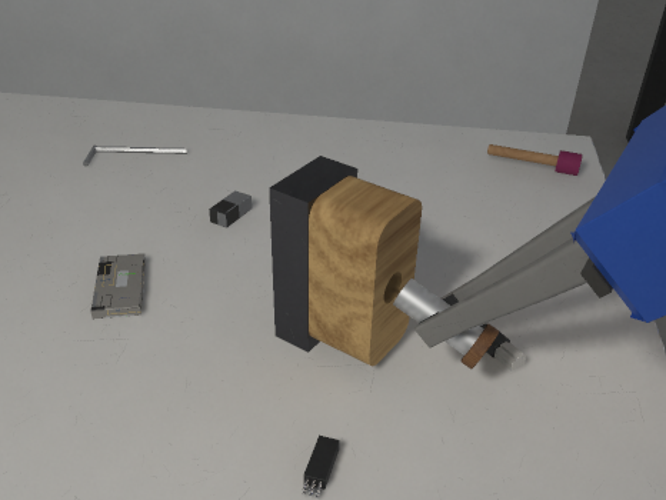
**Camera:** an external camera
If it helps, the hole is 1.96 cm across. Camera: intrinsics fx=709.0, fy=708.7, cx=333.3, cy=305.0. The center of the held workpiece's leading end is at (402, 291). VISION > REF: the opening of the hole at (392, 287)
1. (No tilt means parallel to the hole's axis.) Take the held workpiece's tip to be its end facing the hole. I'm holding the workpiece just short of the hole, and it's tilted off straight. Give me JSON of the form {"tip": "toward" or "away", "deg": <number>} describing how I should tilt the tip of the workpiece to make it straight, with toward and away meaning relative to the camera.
{"tip": "away", "deg": 16}
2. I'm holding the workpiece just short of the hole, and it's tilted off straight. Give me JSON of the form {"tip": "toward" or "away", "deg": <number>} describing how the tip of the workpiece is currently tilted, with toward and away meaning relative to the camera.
{"tip": "toward", "deg": 16}
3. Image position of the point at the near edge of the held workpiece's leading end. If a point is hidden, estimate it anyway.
(400, 291)
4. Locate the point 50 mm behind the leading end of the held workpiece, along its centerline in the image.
(476, 343)
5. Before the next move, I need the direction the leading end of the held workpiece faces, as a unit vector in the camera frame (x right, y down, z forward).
[-0.80, -0.58, 0.15]
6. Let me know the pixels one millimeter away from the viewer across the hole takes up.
0.7
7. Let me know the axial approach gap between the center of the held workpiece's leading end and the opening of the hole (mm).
6.3 mm
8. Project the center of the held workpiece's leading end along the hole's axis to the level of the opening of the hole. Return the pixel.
(393, 287)
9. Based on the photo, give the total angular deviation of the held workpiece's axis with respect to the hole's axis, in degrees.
20°
